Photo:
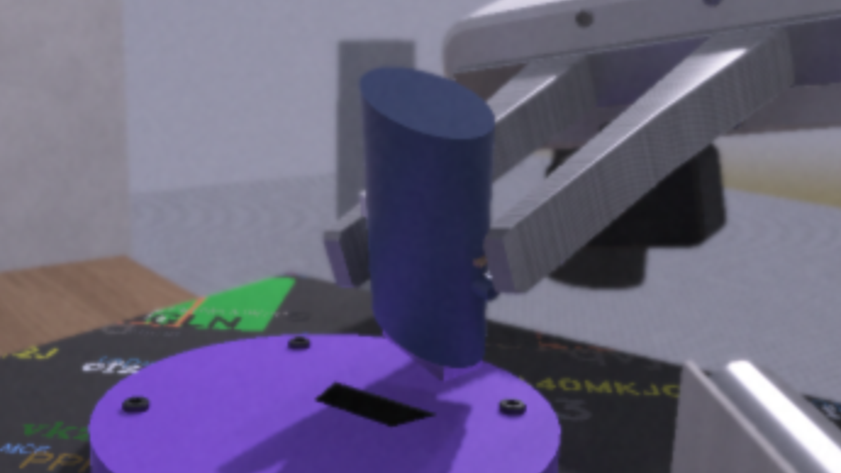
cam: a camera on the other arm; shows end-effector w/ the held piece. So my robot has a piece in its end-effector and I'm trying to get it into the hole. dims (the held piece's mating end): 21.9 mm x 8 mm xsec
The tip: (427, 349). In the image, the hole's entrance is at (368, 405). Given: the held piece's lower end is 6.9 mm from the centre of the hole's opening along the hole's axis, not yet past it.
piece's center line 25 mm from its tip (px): (426, 255)
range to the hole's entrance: 18.7 cm
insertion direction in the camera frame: [0.00, 0.98, 0.21]
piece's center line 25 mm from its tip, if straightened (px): (430, 227)
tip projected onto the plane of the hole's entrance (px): (425, 382)

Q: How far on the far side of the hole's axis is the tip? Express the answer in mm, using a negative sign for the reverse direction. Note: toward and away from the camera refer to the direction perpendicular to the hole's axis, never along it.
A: 12.6

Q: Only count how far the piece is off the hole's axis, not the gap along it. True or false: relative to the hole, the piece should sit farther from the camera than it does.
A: False

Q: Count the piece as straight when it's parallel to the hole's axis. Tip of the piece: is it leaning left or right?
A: Right.

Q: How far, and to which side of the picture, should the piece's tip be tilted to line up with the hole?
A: 2° to the left

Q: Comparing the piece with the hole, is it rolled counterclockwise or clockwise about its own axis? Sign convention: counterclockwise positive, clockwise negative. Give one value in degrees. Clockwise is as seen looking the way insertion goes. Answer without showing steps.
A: -11

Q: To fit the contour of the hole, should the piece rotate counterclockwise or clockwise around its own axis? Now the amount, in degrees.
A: 11 degrees counterclockwise

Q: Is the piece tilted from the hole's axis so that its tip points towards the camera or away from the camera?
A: away
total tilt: 27 degrees
